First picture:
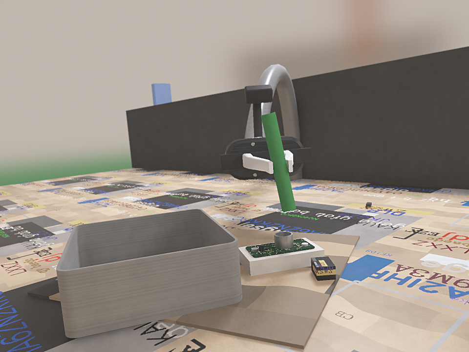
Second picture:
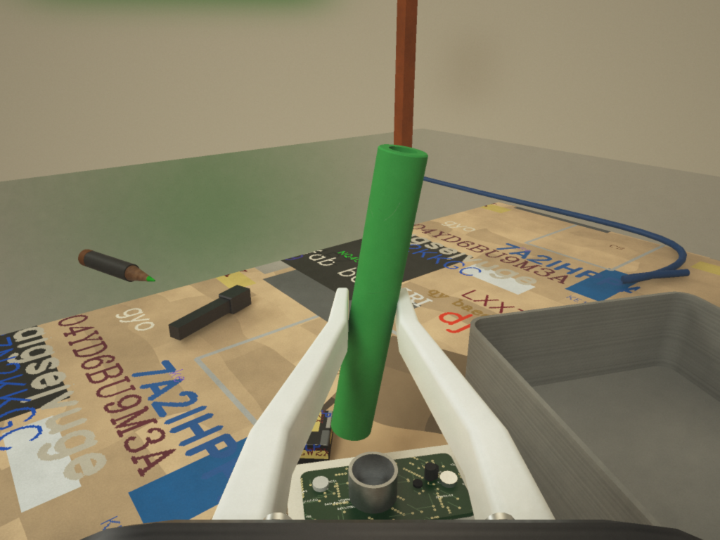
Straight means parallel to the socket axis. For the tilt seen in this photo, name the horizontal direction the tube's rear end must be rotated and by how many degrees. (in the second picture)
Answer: Left, 9.0°
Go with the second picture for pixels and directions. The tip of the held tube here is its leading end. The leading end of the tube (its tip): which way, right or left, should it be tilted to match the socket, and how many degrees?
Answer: Right, 9.0°
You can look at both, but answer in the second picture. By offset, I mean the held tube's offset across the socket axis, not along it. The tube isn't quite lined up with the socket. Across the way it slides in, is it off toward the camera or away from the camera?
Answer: toward
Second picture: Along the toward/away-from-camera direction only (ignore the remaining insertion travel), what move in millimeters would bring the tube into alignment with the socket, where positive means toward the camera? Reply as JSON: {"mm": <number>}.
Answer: {"mm": -5.0}
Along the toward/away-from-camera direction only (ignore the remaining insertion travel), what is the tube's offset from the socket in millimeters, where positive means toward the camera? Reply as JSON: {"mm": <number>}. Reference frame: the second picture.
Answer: {"mm": 5.0}
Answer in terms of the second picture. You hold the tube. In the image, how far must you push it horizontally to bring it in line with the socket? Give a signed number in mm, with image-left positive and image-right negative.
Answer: -9.1 mm
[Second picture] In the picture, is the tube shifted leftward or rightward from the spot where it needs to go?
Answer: It's shifted leftward.
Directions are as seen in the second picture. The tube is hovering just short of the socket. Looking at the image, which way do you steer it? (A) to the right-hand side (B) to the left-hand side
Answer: A
